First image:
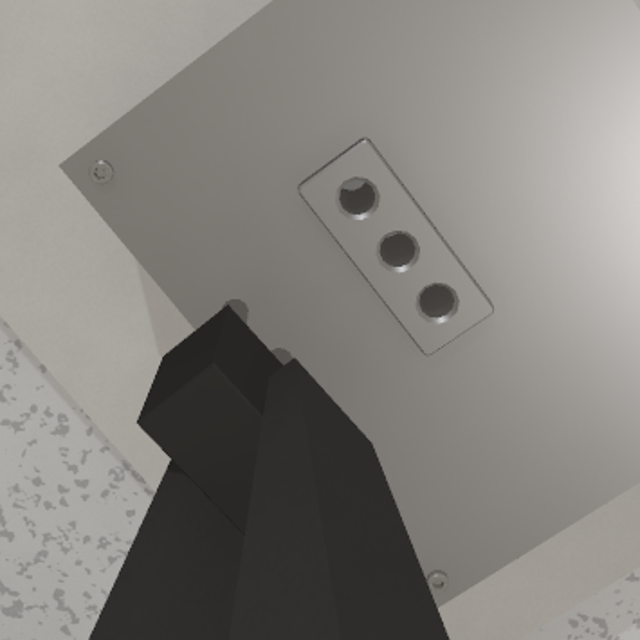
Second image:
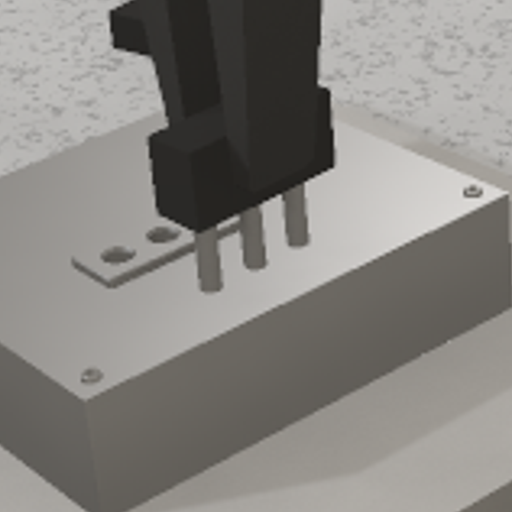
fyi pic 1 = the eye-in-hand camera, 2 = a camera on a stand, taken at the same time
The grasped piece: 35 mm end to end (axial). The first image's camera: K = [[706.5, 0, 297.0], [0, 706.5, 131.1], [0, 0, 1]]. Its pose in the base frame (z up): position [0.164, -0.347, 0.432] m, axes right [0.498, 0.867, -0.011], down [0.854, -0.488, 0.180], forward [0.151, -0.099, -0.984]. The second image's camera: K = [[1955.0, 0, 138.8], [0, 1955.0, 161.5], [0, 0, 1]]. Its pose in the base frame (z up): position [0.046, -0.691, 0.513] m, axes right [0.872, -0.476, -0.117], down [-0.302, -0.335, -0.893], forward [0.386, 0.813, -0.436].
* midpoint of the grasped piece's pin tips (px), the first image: (279, 360)
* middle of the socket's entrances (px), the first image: (397, 251)
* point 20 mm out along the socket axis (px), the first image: (415, 298)
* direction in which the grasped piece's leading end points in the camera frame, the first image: [0.01, -0.18, 0.98]
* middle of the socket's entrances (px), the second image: (163, 234)
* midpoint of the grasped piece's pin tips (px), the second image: (255, 264)
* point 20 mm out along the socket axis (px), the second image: (152, 151)
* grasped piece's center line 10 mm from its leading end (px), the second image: (250, 221)
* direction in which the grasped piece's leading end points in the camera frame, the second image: [0.12, 0.89, 0.44]
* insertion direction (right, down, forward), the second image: [0.12, 0.89, 0.44]
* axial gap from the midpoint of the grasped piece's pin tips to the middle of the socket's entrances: 2.1 mm
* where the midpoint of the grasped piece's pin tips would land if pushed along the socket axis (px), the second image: (256, 273)
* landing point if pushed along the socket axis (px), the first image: (279, 354)
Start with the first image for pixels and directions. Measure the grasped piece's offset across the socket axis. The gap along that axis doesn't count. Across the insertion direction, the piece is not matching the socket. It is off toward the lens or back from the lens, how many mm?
Back from the lens, 17.1 mm.
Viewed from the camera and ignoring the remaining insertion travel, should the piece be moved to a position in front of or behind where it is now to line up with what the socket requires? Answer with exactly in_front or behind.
in_front
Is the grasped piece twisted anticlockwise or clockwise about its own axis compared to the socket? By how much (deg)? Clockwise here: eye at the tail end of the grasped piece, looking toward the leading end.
anticlockwise, 3 deg
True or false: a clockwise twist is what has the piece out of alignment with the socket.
False
